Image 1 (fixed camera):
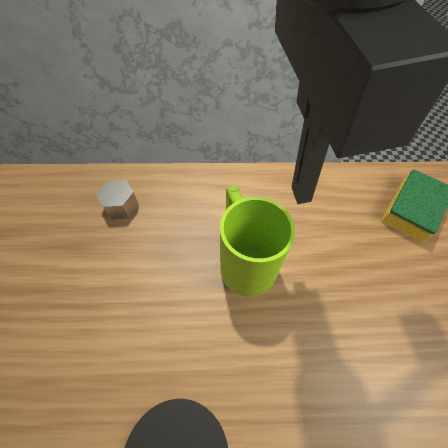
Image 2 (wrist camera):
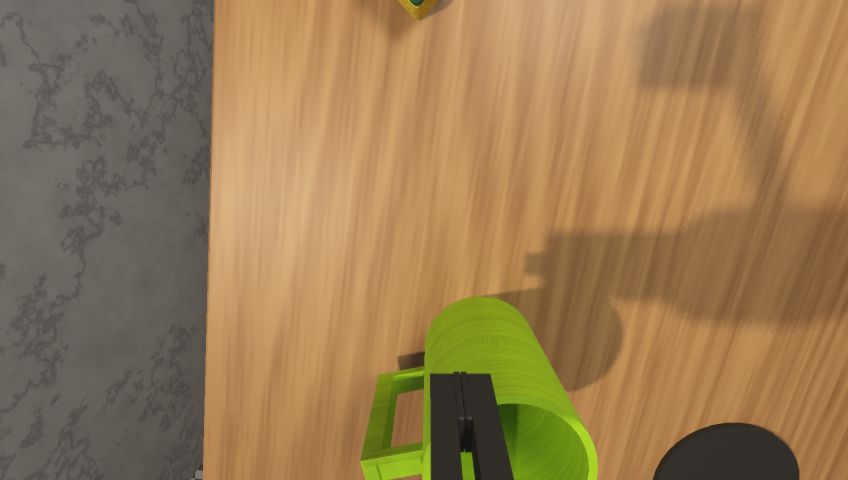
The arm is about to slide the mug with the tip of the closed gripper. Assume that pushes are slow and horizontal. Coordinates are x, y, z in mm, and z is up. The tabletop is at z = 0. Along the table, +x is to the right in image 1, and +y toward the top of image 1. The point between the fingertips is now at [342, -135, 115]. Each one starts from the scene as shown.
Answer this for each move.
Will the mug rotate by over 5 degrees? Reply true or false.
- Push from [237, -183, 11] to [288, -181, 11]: true
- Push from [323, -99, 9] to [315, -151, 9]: true
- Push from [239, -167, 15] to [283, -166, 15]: true
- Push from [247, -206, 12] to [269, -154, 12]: true
